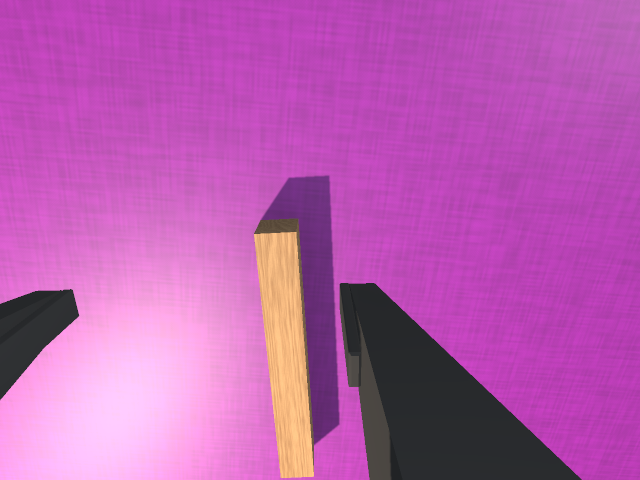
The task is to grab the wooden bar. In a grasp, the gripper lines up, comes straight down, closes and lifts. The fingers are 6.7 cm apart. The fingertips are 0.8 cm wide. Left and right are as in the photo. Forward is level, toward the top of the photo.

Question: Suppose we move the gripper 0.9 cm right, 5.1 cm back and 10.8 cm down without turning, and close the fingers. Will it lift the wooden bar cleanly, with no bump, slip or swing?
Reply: Yes

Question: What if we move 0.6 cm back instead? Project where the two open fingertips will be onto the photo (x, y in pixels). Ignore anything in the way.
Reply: (81, 322) and (339, 317)

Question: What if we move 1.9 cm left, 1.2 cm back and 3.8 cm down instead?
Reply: (90, 280) and (279, 276)
